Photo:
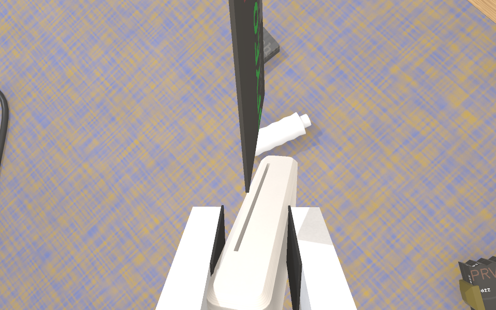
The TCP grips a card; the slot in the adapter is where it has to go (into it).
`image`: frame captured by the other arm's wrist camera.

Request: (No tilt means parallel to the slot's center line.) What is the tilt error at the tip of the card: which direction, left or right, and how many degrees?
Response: Right, 1.6°
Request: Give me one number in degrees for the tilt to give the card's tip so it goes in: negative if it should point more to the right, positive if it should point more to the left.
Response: +1.6°
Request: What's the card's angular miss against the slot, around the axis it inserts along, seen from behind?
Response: 5.7 degrees counterclockwise
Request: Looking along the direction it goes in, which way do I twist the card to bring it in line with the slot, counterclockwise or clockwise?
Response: Twist it 5.7° clockwise.
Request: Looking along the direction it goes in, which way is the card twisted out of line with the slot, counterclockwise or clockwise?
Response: It's twisted 5.7° counterclockwise out of line.
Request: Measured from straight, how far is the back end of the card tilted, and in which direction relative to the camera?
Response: 13.8°, toward the camera
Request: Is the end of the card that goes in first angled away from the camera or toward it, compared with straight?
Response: away
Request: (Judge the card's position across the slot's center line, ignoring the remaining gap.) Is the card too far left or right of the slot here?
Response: right
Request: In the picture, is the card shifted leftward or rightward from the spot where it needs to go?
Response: It's shifted rightward.
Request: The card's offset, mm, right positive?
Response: 0.8 mm
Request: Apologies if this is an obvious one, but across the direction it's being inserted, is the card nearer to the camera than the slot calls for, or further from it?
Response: further
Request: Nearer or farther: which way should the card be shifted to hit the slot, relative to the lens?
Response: Nearer
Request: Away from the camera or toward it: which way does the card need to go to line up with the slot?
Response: toward
